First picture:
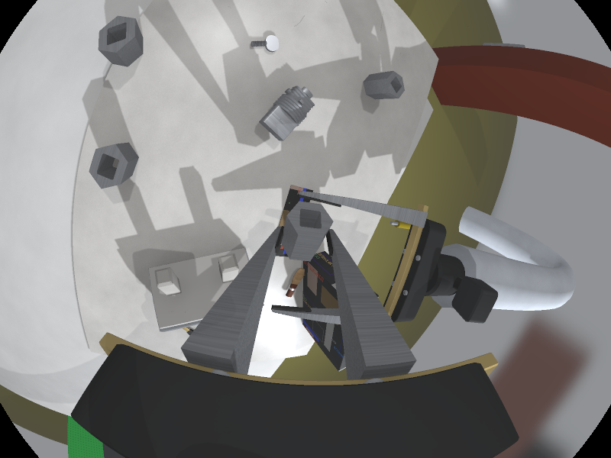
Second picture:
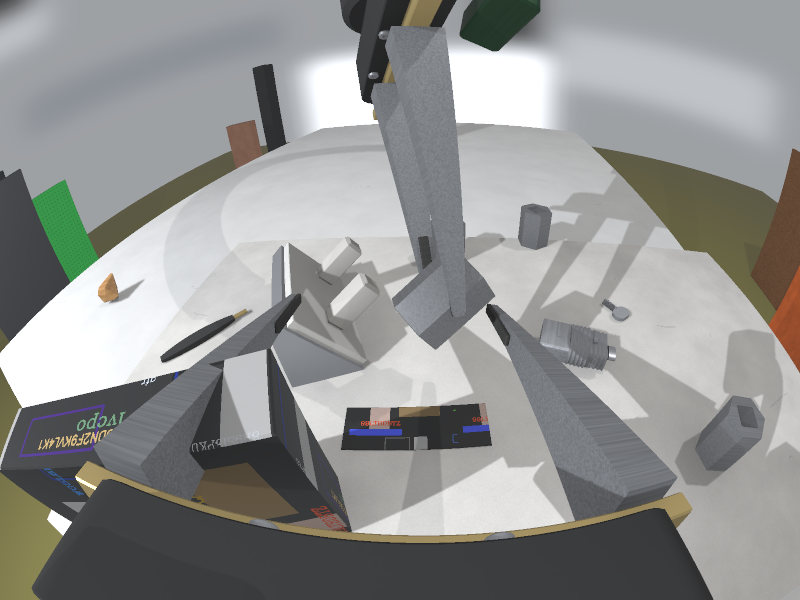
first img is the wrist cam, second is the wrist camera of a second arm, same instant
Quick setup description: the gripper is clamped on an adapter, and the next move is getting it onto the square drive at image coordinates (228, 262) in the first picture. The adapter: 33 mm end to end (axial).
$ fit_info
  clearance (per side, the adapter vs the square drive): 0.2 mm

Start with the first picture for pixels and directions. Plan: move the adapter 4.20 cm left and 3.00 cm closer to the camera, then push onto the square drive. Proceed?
No. Tilt the adapter's rear end 8° right, pivoting on its leading end. Turn it 24° counterclockwise, as seen from its rear end. Then make that move, and slide it straight on.
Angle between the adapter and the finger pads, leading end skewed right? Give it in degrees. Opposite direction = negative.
-10
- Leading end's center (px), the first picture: (300, 244)
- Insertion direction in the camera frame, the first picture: [-0.33, 0.47, 0.82]
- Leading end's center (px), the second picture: (413, 324)
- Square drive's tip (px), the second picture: (371, 281)
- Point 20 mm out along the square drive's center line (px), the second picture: (397, 256)
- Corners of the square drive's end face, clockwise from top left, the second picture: (362, 272), (375, 281), (380, 291), (367, 282)
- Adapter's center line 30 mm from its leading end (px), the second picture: (466, 275)
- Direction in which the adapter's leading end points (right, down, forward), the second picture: [-0.73, 0.67, 0.11]
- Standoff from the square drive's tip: 1.14 cm
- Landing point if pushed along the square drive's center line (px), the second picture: (393, 341)
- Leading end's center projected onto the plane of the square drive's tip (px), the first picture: (295, 251)
